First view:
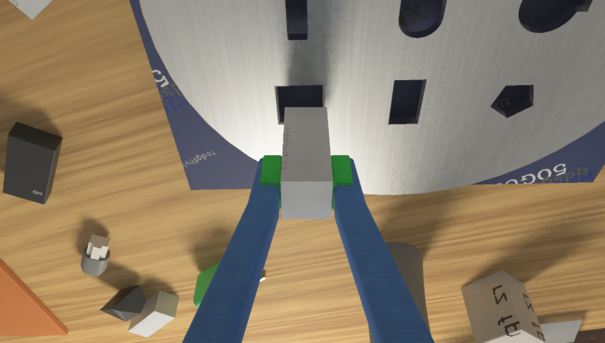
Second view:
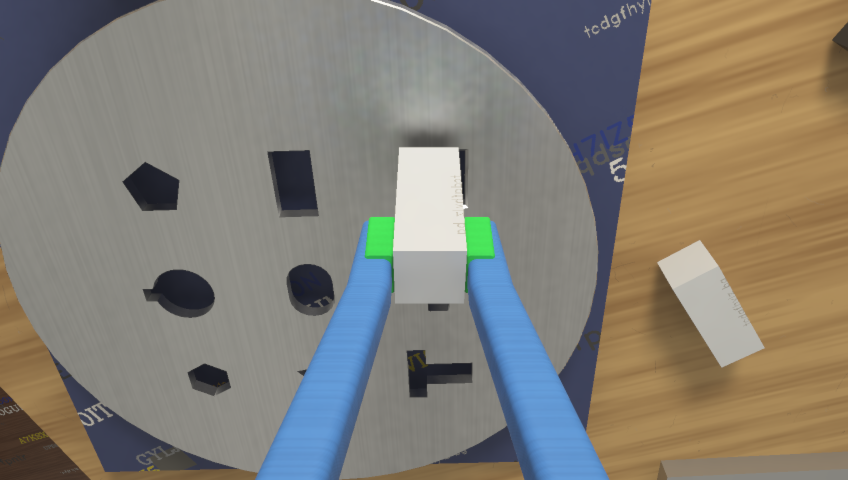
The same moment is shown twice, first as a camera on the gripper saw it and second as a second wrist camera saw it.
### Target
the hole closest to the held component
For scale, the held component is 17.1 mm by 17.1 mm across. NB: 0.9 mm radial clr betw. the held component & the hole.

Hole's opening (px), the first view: (300,105)
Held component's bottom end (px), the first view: (305,125)
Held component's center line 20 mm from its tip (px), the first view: (306,153)
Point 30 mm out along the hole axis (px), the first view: (300,155)
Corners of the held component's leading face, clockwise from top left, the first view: (284,107), (326,107), (325,141), (285,141)
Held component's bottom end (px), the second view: (428,172)
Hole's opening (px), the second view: (435,180)
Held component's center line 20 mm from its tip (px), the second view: (429,212)
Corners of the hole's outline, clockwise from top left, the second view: (403,153), (465,151), (465,206), (406,207)
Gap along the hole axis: 6.0 mm
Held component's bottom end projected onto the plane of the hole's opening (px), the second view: (428,163)
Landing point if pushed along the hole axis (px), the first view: (305,115)
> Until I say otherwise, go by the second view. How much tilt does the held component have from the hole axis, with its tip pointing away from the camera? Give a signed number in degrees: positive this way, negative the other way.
-7.2
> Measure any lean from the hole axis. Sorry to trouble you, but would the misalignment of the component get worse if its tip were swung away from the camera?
No
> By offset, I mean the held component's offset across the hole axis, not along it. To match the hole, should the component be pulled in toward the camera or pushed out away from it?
Pushed out
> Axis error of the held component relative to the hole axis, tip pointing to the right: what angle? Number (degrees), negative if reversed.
0.5
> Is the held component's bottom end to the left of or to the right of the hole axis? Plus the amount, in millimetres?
1.9 mm left
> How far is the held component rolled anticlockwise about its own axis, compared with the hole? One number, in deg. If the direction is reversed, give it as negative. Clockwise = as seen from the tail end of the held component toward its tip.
-1.9
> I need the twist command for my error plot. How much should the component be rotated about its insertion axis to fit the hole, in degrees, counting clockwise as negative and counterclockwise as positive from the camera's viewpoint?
1.9°
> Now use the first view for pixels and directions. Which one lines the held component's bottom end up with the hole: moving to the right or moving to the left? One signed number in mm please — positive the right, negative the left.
-2.2
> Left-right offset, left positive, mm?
-2.2 mm
